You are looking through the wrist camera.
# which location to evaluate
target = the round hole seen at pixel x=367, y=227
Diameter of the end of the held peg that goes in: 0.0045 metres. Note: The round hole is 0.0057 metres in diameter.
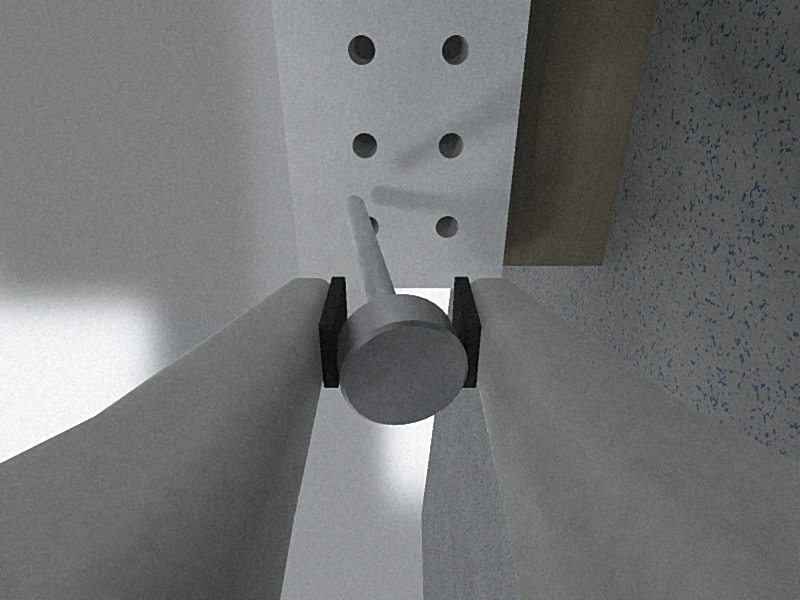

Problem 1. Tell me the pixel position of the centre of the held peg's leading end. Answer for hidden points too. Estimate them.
[354, 204]
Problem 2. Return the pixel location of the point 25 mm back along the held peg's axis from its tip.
[367, 250]
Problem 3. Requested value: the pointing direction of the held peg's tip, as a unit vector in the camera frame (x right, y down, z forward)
[-0.17, -0.48, 0.86]
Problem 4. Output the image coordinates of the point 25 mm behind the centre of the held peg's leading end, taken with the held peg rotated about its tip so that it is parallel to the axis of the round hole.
[343, 250]
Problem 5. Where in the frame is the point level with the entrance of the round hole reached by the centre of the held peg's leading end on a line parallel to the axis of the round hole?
[357, 191]
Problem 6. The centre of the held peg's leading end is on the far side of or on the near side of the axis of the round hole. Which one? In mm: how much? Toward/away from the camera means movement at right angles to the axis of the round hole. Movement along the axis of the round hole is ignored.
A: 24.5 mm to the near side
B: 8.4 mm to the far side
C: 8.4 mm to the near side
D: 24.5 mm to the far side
C
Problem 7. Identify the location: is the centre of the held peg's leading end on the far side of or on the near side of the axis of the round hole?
near side
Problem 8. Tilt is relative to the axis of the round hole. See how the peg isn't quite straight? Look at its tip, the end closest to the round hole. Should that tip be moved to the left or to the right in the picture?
Right
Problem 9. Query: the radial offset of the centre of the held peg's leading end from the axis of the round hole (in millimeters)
9.3
